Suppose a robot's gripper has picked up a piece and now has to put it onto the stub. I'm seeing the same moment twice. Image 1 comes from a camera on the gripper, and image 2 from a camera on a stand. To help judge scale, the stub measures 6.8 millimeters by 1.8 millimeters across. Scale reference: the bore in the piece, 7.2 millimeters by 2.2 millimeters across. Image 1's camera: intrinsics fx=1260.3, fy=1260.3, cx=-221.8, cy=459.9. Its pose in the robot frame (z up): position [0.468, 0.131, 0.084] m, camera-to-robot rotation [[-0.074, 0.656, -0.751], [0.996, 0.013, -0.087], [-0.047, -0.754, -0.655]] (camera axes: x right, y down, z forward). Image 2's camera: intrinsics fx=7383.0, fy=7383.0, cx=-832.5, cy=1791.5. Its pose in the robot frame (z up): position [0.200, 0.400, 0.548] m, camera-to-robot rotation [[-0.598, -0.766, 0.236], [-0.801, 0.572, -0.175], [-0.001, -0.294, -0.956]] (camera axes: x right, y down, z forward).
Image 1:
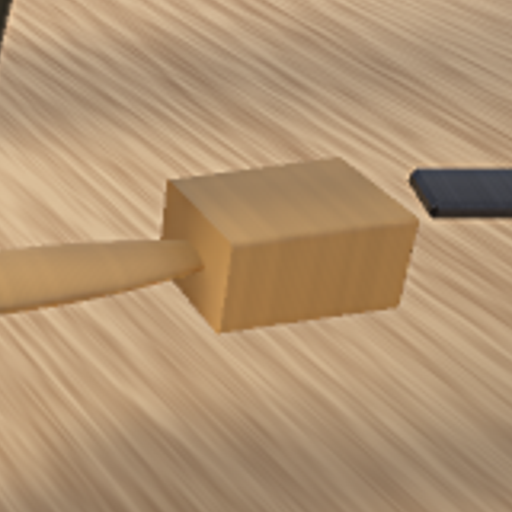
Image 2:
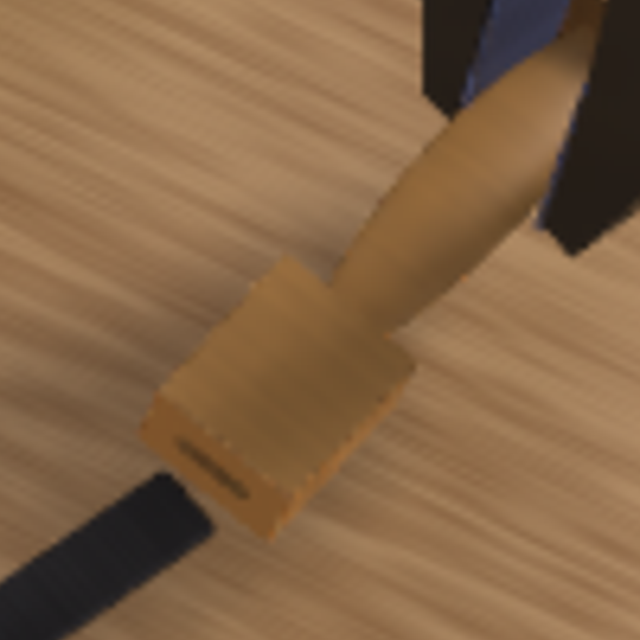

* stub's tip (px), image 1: (419, 193)
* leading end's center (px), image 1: (369, 230)
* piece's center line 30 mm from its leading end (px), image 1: (38, 276)
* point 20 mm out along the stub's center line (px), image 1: (186, 194)
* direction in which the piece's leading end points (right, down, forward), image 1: [0.99, -0.15, 0.06]
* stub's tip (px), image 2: (191, 500)
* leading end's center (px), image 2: (212, 468)
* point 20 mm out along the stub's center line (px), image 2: (389, 362)
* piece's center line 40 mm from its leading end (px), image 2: (522, 131)
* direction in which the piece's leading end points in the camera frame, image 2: [-0.65, 0.72, -0.24]
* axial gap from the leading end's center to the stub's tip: 4 mm
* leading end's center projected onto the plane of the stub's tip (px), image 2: (171, 497)
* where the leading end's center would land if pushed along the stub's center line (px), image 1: (417, 230)
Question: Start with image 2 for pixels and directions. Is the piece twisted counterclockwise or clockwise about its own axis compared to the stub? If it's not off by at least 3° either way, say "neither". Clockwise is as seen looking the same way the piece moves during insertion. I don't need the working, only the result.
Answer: counterclockwise
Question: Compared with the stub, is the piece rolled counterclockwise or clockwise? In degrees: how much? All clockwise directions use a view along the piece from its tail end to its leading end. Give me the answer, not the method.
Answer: counterclockwise, 4.9°
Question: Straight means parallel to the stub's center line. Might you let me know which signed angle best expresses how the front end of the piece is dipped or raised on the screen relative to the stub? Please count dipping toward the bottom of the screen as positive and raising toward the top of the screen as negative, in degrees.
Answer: +11.5°
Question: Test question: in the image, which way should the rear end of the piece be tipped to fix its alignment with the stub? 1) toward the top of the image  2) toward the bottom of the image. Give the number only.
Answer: 2
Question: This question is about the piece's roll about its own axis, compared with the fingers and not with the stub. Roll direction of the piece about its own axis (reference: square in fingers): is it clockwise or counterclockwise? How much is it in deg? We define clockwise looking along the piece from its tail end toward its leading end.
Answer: counterclockwise, 4.7°
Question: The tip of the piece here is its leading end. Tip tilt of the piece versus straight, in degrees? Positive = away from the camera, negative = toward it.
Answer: -5.1°
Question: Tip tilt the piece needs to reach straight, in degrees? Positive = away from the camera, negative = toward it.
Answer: +5.1°
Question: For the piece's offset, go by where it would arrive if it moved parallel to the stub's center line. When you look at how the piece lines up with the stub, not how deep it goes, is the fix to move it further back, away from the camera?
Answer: No
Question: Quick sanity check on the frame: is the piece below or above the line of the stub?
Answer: Above
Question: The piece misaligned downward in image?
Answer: No
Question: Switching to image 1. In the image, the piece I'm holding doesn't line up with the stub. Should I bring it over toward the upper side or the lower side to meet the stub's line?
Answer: upper
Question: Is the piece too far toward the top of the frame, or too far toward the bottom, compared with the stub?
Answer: Too far toward the bottom
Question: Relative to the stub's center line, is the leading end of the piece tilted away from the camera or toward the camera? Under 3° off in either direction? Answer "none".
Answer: away
